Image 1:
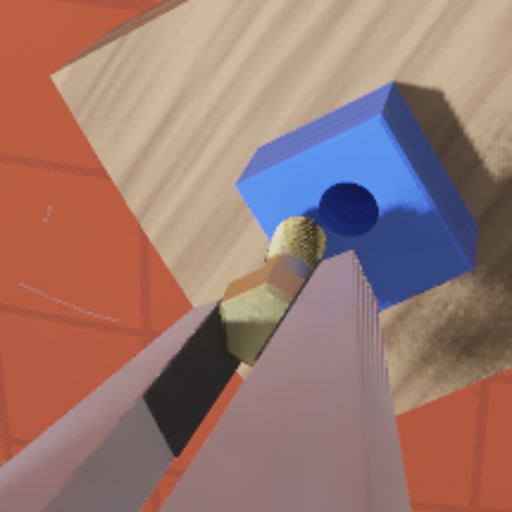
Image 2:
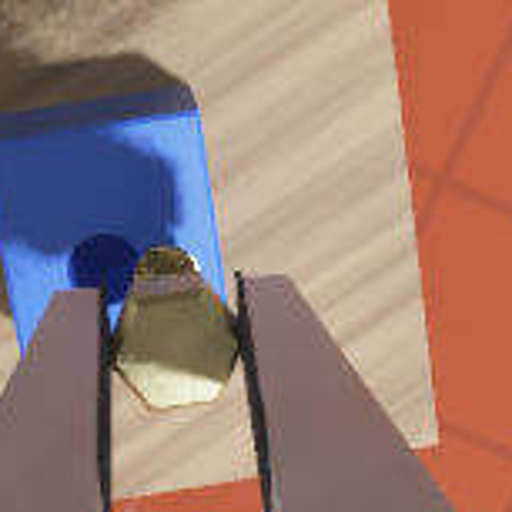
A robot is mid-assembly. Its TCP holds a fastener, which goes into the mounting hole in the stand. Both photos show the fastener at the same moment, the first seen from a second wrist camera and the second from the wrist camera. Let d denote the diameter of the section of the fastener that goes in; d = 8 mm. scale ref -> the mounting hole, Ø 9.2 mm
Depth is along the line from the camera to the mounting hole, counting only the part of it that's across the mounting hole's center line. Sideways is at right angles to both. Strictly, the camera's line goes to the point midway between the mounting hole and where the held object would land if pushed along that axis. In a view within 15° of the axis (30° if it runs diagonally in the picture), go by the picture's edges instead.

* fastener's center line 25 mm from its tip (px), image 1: (273, 319)
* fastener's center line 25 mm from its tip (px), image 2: (175, 341)

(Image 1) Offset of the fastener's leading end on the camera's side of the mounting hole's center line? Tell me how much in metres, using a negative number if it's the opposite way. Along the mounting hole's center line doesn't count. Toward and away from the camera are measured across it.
-0.0052
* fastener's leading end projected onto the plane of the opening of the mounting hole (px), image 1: (306, 225)
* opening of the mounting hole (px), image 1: (348, 209)
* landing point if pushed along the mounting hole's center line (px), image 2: (165, 265)
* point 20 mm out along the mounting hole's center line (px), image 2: (109, 322)
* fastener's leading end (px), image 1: (300, 238)
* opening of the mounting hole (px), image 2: (104, 270)
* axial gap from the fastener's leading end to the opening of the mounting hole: 0.0047 m

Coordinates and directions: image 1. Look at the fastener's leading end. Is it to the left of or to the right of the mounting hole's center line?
left

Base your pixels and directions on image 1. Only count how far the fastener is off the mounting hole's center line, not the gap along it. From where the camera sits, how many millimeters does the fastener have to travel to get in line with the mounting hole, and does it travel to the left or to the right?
5.0 mm, to the right
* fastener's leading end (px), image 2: (167, 276)
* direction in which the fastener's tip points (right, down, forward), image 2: [-0.06, -0.17, 0.98]
